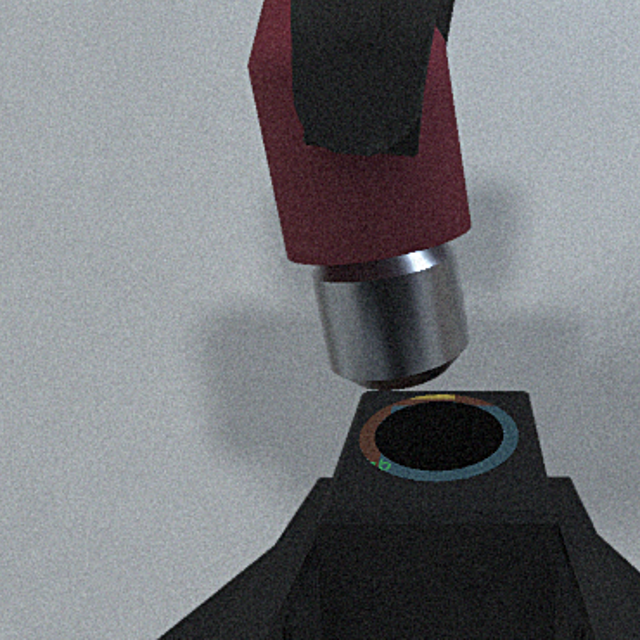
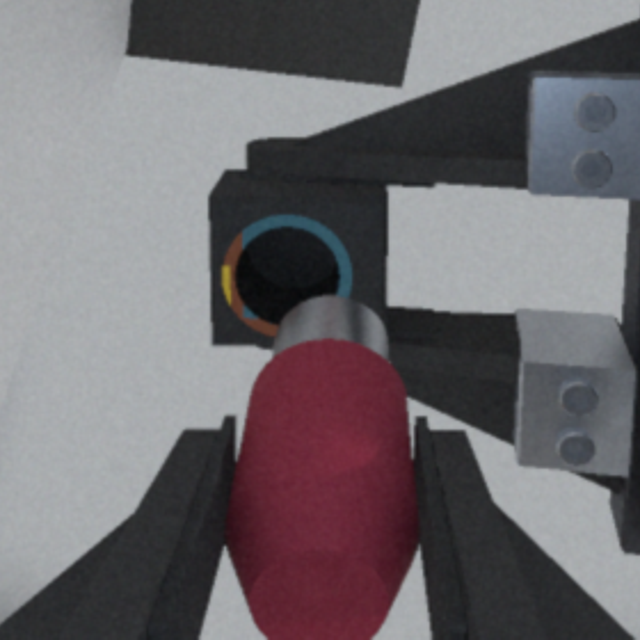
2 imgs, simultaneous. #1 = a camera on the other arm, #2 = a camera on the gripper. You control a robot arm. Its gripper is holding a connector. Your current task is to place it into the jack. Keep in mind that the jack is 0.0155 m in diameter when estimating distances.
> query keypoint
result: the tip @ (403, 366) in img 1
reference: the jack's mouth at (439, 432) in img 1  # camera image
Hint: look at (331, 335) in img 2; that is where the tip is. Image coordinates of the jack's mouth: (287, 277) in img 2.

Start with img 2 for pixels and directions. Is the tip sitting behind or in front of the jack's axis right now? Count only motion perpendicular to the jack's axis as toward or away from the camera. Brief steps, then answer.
Img 2: tip at (331, 335), jack at (287, 277)
Img 1: tip at (403, 366), jack at (439, 432)
Let g be the gap along the axis, d the offset away from img 2's camera, and s the offset to the right in img 2
s ≈ 7.3 mm
In img 2 it looks 6.3 mm out along the axis: 0.39 g + 0.92 d - 0.07 s = 6.3
In img 1 it looks 6.7 mm out along the axis: 0.86 g + 0.09 d - 0.5 s = 6.7
Solving: g = 11.8 mm, d = 2.4 mm
Answer: behind
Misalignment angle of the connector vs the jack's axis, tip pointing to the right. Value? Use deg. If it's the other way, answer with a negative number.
-1
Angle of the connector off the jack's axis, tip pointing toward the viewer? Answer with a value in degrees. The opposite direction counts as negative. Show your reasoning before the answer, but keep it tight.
If it were straight, the connector would be seen about 26° from end-on
It's seen about 34° from end-on
Its back end leans 34 - 26 = 8° away from the viewer, so its tip points toward the viewer
Answer: +8
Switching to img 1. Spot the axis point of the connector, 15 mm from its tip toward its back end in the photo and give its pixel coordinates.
(379, 228)
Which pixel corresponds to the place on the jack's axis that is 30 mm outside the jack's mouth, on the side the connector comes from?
(436, 185)
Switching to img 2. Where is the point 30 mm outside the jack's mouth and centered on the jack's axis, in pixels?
(263, 384)
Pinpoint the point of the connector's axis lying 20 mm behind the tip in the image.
(326, 444)
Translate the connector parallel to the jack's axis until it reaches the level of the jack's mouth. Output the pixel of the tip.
(334, 298)
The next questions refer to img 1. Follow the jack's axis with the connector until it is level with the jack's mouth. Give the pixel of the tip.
(405, 466)
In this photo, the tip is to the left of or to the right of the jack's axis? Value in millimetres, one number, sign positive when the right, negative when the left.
-3.9
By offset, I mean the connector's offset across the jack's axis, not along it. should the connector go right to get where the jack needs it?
yes
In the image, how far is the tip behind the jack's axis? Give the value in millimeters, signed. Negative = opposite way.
-6.6
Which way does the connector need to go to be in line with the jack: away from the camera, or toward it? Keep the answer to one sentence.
It needs to go away from the camera.
